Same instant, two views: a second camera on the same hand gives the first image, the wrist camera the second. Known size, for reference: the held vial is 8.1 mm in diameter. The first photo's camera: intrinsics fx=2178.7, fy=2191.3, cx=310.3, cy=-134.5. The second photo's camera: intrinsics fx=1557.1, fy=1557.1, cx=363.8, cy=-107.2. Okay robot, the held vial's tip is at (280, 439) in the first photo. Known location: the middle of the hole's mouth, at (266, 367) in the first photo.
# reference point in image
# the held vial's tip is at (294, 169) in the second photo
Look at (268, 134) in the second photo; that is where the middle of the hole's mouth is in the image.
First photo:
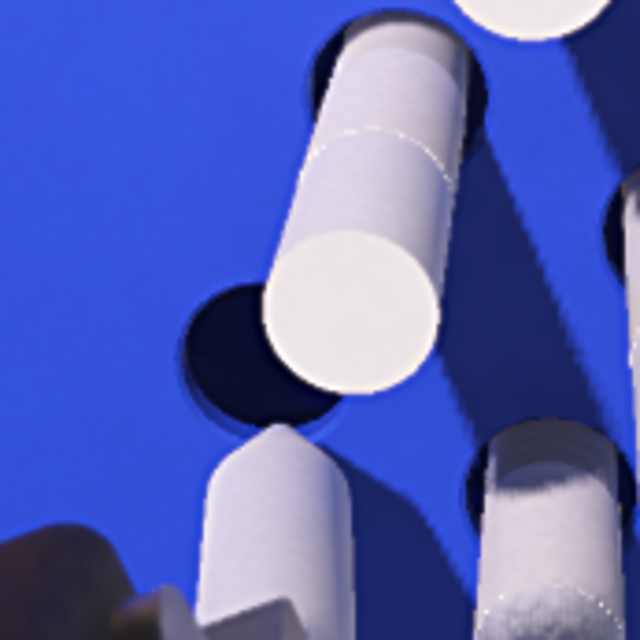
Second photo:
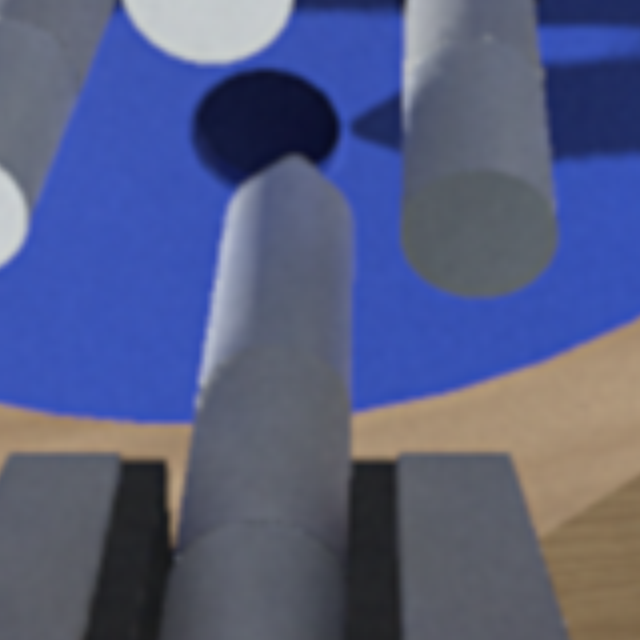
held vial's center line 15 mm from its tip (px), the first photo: (276, 582)
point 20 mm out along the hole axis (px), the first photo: (214, 545)
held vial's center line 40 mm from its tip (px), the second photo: (256, 618)
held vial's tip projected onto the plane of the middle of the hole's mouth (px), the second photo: (300, 127)
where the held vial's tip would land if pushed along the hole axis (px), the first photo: (291, 397)
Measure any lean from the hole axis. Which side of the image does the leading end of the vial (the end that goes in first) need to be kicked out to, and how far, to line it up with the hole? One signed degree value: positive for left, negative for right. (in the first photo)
-6°
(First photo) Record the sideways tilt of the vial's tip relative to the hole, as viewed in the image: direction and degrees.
Left, 6°
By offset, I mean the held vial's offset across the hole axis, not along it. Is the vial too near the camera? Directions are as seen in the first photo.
No
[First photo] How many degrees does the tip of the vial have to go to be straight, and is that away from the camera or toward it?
2°, toward the camera
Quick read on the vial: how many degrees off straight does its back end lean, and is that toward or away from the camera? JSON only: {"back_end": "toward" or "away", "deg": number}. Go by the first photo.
{"back_end": "toward", "deg": 2}
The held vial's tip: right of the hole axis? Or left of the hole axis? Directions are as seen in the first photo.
right
